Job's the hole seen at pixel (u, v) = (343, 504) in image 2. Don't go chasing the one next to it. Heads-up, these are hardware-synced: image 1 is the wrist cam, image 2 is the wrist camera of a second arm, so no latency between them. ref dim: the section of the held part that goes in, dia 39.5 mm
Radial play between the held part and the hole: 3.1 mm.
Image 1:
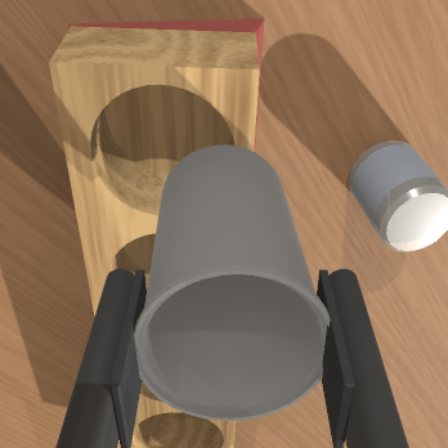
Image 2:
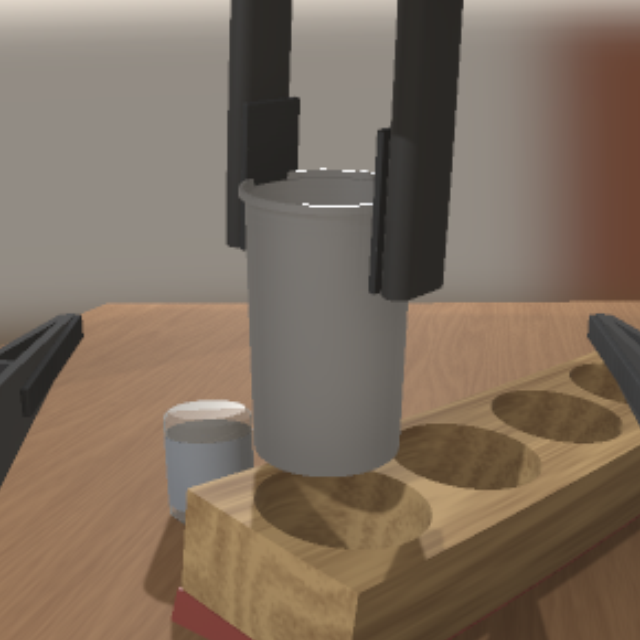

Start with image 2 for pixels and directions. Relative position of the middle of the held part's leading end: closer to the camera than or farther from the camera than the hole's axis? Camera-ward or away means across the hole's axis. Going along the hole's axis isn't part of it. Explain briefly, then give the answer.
Image 2: tip at (326, 442), hole at (343, 504)
Image 1: tip at (223, 203), hole at (163, 156)
Let g be the gap along the axis, d the offset away from image 2's camera, and s the offset to the right in image 2
s ≈ -6.4 mm
In image 2 it looks 16.0 mm out along the axis: 0.89 g + 0.46 d + 0.01 s = 16.0
In image 1 it looks 21.1 mm across the axis (right is positive): 0.79 d - 0.62 s = 21.1
Solving: g = 6.8 mm, d = 21.7 mm
Final answer: farther

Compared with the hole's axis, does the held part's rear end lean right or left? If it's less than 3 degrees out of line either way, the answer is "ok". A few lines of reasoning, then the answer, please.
Tip at (326, 442)
50 mm back along its center line: (328, 266)
If it were straight, that would be at (347, 265)
The difference has a component of 18.5 px left
At about 3.91 px/mm, that's 18.5 / 3.91 = 4.7 mm
Its rear end leans asin(4.7 / 50) = 5° that way, so its tip points right
Final answer: left

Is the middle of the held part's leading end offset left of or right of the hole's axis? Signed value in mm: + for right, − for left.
-6.4

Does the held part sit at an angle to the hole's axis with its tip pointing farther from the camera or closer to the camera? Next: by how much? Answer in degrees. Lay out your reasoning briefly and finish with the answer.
If it were straight, the held part would be seen about 66° from end-on
It's seen about 64° from end-on
Its rear end leans 66 - 64 = 2° closer to the camera, so its tip points farther from the camera
Final answer: farther, 2 degrees
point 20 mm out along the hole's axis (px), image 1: (157, 190)
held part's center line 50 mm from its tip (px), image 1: (230, 297)
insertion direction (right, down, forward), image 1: [0.00, -0.68, 0.73]
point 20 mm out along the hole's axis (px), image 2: (352, 433)
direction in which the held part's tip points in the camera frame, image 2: [-0.01, 0.96, 0.28]
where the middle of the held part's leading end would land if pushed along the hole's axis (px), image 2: (324, 465)
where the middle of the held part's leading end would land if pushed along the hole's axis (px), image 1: (223, 191)

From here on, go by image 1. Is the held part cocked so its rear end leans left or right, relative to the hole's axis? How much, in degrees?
right, 2 degrees
